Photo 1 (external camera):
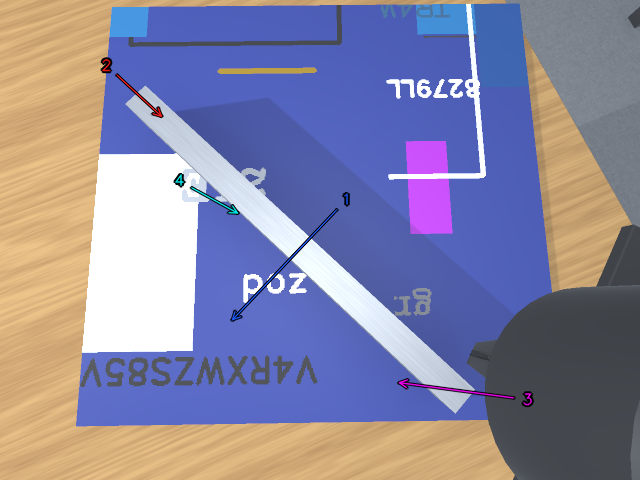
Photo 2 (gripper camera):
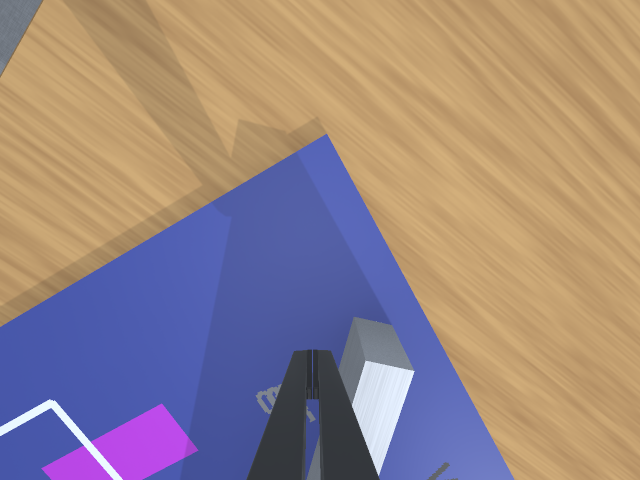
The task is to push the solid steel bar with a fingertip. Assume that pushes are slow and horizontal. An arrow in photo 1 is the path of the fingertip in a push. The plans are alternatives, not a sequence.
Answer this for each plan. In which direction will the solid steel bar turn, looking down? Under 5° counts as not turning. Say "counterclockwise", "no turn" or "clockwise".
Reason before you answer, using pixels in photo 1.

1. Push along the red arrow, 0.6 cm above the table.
Center of mass: [291, 242]
Path: [117, 75] to [161, 116]
Looking along the push, its line passes 0.3 cm left of the center of mass.
That leaves almost no lever to turn it.
Answer: no turn

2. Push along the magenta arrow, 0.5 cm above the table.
Center of mass: [291, 242]
Path: [513, 397] to [399, 382]
Looking along the push, its line passes 7.4 cm left of the center of mass.
Pushing on the left turns it clockwise.
Answer: clockwise
